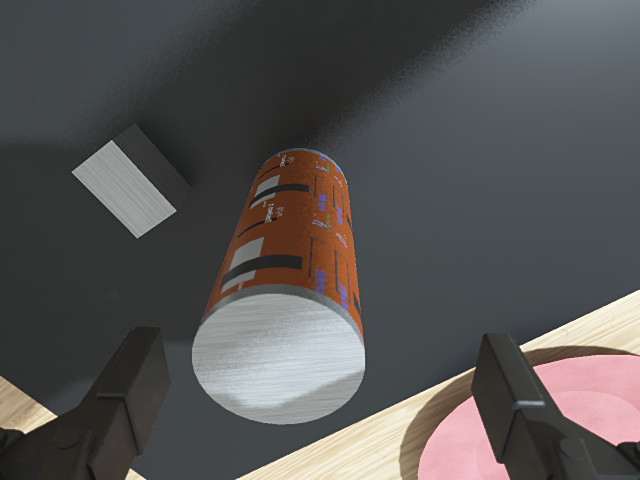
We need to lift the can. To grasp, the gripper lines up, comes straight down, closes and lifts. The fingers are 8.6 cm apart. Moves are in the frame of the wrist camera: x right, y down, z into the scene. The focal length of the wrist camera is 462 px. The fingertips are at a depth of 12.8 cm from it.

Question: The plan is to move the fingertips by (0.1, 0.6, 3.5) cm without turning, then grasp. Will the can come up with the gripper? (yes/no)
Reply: yes

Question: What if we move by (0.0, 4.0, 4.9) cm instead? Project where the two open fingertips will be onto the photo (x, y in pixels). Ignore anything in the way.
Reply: (209, 428) and (432, 432)

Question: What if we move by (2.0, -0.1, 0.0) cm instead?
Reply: (238, 353) and (548, 359)

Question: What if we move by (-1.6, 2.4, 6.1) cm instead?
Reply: (176, 378) and (386, 382)

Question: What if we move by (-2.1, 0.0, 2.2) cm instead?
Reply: (123, 339) and (387, 344)

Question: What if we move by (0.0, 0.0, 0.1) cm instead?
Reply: (167, 355) and (474, 361)

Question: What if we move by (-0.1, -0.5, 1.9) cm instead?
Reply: (183, 325) and (452, 330)

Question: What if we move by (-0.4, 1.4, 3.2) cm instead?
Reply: (184, 371) and (431, 376)
